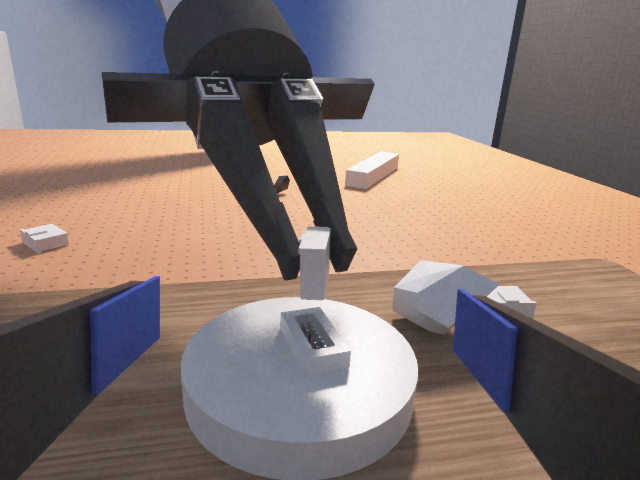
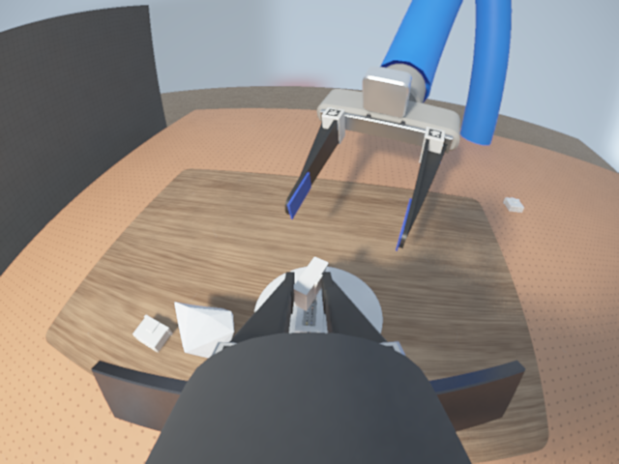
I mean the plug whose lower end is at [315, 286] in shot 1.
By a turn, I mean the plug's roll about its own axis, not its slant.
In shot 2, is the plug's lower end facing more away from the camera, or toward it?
Away

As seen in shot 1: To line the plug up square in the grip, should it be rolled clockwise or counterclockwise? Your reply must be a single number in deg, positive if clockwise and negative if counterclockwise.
-29.6

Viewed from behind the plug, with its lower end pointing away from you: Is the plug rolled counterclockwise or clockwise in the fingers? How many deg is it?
Clockwise, 29.6 degrees

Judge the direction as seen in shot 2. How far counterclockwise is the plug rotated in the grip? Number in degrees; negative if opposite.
-29.6

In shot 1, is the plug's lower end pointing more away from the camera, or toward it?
Away
